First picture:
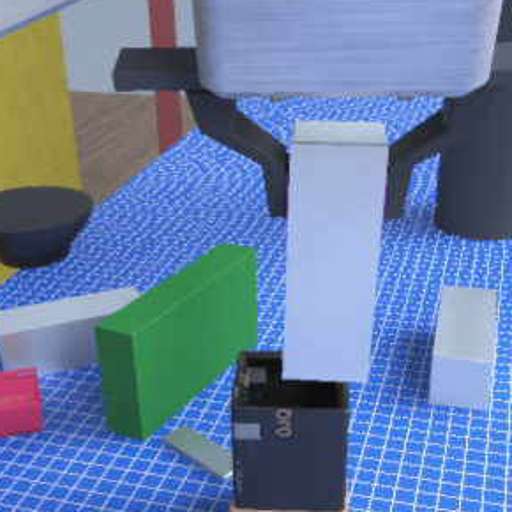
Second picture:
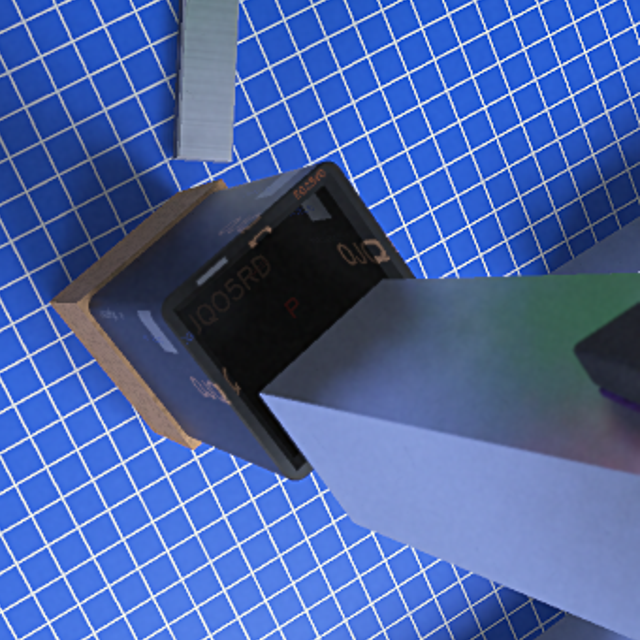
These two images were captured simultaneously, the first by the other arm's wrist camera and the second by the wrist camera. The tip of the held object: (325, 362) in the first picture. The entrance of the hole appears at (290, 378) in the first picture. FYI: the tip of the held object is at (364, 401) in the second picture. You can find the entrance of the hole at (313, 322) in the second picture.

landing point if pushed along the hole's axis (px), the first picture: (324, 387)
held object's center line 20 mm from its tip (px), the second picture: (452, 418)
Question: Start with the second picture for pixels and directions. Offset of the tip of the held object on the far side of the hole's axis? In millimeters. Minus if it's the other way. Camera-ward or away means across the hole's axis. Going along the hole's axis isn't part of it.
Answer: 5.6
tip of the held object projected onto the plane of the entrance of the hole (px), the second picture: (330, 394)
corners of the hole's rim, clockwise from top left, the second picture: (183, 310), (328, 183), (433, 334), (298, 459)
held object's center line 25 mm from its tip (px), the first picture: (328, 298)
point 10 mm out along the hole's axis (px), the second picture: (345, 325)
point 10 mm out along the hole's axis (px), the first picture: (291, 355)
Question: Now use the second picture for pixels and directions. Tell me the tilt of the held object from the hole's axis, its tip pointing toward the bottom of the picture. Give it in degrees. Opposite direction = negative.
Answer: 1
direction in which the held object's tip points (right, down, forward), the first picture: [0.00, 0.87, 0.49]
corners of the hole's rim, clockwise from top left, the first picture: (247, 354), (337, 355), (339, 405), (240, 403)
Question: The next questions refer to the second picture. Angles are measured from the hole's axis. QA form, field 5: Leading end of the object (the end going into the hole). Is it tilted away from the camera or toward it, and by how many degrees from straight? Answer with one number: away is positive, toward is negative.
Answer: -3°
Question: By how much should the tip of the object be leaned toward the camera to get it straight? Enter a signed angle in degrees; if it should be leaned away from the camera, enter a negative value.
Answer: -3°
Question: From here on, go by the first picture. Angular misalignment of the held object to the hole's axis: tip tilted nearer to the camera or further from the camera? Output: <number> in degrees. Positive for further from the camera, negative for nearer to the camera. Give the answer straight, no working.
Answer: -2
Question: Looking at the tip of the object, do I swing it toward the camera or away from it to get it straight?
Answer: Away
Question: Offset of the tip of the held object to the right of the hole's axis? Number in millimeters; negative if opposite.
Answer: 12.3
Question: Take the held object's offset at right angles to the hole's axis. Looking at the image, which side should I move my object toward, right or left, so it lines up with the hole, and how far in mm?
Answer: Left, 12.3 mm
